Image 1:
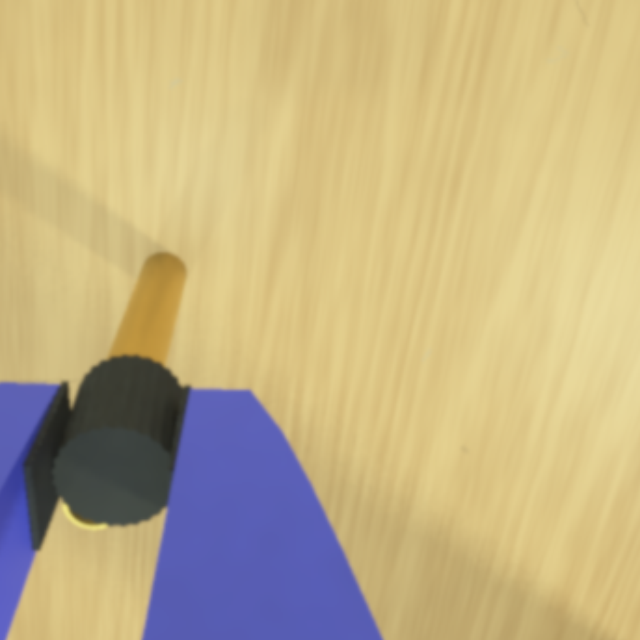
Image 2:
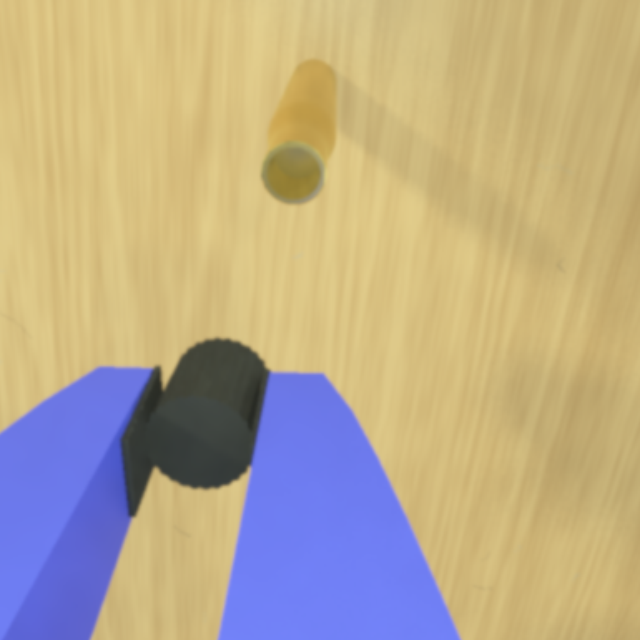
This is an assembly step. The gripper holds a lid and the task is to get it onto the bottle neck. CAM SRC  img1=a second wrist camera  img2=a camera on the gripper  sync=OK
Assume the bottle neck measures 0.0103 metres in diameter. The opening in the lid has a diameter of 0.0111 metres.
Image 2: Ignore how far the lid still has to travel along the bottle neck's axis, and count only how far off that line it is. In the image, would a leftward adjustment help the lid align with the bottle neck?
No
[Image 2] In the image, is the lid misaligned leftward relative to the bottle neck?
Yes
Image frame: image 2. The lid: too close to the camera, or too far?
Too far
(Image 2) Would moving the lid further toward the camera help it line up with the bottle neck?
Yes
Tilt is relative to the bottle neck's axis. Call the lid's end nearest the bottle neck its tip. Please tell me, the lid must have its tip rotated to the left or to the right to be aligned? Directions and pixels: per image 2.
To the left.
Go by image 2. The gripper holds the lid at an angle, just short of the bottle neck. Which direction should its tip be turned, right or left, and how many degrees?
Left, 3 degrees
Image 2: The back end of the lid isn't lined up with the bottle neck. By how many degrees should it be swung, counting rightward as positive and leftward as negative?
+3°
